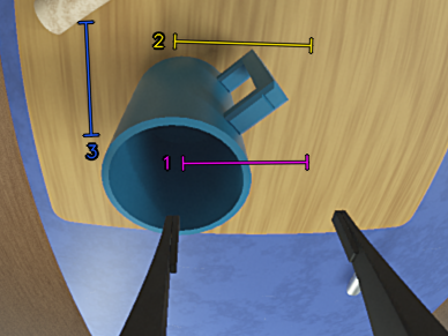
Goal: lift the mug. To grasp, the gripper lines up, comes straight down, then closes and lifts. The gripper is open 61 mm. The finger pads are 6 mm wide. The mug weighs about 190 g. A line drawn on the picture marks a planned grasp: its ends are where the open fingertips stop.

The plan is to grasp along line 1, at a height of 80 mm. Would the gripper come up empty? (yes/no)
no
